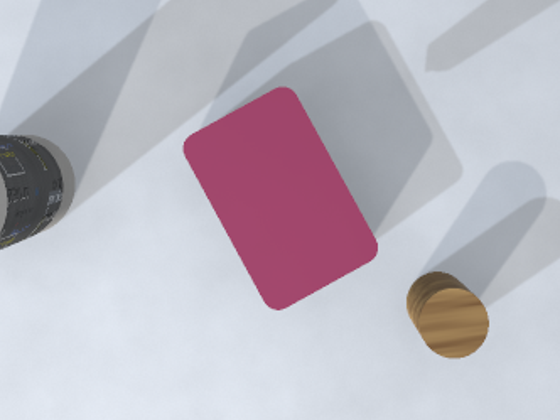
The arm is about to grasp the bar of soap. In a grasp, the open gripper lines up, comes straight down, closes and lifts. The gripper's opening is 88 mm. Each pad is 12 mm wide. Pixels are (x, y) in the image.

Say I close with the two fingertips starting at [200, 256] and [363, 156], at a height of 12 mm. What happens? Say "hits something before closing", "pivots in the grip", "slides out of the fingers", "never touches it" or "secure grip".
secure grip
